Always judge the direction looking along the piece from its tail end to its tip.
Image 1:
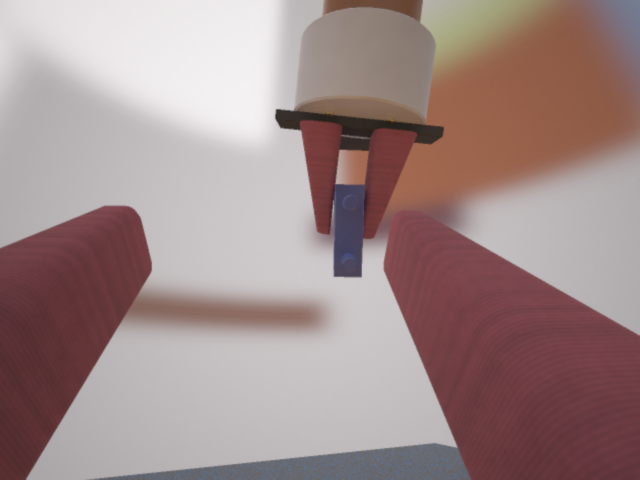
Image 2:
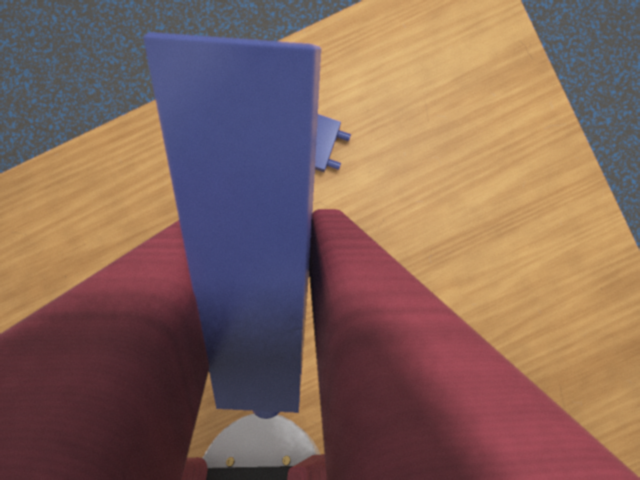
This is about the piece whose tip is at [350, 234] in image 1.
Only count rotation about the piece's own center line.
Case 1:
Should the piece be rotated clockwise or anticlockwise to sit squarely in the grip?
Anticlockwise
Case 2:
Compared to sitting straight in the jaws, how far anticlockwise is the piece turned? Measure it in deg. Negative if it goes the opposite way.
-6
